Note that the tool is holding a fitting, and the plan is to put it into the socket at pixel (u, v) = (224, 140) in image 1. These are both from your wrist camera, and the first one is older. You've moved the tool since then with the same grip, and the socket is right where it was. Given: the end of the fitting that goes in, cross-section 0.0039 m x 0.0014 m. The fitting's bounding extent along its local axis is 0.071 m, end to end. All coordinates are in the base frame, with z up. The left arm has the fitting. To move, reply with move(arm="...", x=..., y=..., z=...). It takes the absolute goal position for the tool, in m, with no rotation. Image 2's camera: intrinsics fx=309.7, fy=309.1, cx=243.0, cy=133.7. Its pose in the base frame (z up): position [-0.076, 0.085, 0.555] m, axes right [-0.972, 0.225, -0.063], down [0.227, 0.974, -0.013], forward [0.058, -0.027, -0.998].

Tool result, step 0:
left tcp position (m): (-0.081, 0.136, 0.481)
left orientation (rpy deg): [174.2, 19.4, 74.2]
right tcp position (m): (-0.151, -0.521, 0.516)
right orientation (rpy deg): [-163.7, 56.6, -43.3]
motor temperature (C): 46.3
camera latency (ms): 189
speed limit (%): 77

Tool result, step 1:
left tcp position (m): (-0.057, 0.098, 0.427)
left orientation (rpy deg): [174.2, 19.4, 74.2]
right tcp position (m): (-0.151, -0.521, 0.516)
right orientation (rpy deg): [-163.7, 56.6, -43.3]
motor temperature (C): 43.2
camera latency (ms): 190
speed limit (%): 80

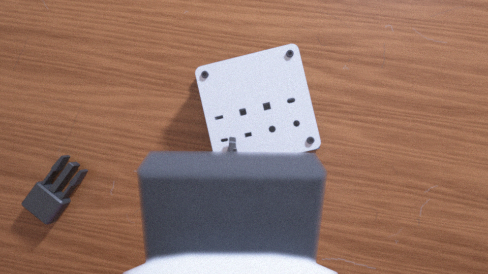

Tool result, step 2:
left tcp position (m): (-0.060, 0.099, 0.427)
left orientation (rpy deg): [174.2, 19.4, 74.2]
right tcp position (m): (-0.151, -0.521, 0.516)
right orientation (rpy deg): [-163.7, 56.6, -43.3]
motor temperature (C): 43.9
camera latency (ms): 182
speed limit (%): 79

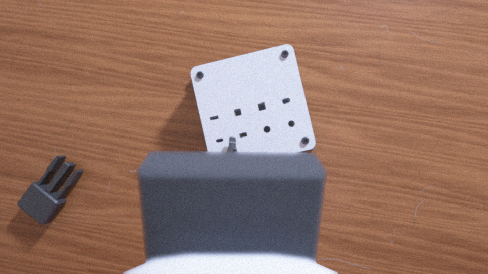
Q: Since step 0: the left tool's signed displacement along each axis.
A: (0.021, -0.037, -0.054)

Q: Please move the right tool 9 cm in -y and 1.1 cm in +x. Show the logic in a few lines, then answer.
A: Now at (-0.151, -0.521, 0.516)
Move by (0.011, -0.090, 0.000)
x: -0.151 + 0.011 = -0.140
y: -0.521 - 0.090 = -0.611
z: 0.516 + 0.000 = 0.516
Answer: move(arm="right", x=-0.140, y=-0.611, z=0.516)
